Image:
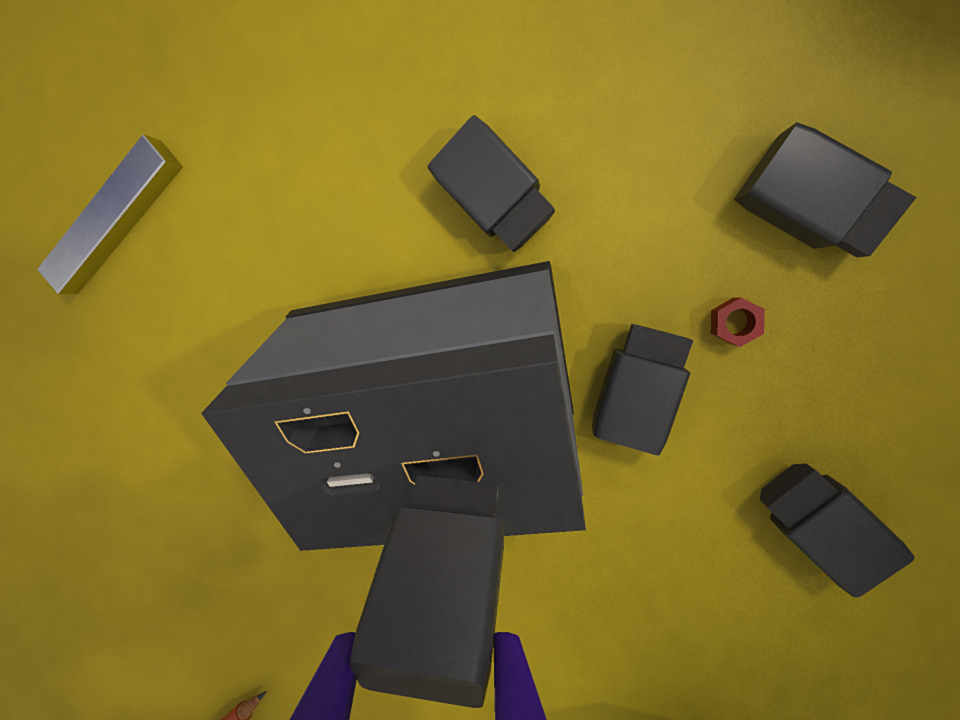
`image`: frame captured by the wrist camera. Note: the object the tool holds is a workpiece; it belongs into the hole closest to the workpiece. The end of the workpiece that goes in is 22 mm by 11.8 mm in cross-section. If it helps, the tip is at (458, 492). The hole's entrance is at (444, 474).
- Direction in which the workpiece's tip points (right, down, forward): [0.14, -0.62, 0.77]
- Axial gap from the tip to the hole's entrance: 9.5 mm
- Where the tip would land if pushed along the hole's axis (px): (462, 466)

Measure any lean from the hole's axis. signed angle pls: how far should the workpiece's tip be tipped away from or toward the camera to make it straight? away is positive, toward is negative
+5.5°

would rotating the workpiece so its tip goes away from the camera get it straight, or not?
yes

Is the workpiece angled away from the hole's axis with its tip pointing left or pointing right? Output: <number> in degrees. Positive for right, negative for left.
+2.3

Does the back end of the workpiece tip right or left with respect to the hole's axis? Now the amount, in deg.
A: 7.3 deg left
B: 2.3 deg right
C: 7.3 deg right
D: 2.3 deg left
D

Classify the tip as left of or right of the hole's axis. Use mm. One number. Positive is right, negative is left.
+4.8

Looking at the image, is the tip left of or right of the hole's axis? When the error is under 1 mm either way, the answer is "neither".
Right

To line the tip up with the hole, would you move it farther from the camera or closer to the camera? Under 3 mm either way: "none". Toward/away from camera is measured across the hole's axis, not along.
Farther

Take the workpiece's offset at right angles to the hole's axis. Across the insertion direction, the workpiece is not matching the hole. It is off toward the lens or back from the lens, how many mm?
Toward the lens, 4.6 mm.

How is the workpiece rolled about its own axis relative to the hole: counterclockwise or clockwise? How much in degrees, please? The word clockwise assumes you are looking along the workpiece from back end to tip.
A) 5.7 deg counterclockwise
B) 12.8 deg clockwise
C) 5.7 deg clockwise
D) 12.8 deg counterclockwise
B

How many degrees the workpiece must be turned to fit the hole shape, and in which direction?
12.8° counterclockwise
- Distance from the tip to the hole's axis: 6.7 mm
